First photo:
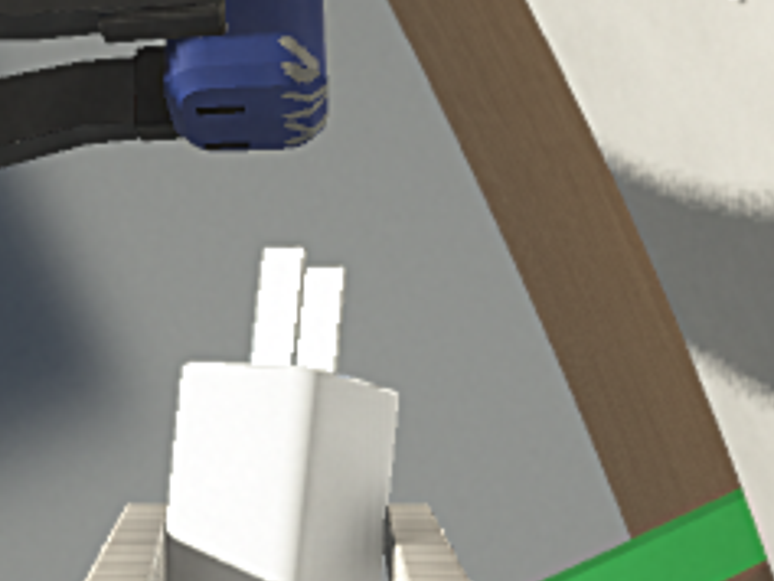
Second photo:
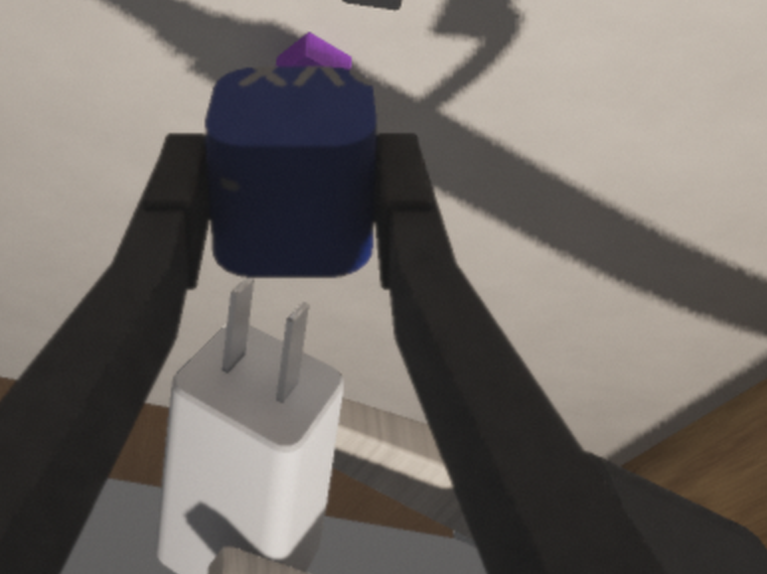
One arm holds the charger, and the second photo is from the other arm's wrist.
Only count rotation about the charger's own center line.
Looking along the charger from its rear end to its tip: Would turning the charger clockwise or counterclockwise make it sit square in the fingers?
clockwise

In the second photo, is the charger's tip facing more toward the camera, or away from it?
toward
